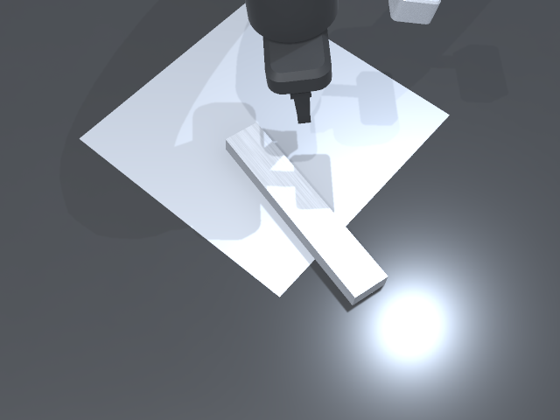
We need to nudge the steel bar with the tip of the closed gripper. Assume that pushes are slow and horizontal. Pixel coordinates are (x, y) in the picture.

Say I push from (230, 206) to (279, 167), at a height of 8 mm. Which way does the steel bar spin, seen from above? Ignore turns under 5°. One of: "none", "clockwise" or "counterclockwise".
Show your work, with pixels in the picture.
In the picture, it goes mostly right.
The center of mass is at (301, 208).
The push's line passes above the center of mass.
Pushing right, above the center of mass, turns it clockwise.
Answer: clockwise
